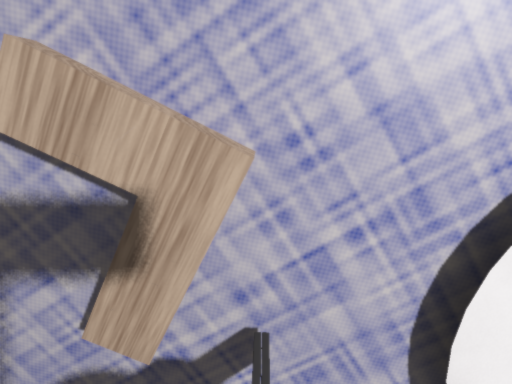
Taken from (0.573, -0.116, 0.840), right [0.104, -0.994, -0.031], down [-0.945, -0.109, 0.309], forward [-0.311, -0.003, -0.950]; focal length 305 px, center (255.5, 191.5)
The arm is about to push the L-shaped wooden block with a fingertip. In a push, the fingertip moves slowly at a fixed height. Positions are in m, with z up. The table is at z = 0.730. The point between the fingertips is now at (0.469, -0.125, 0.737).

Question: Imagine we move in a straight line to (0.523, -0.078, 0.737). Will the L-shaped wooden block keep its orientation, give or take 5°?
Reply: Yes
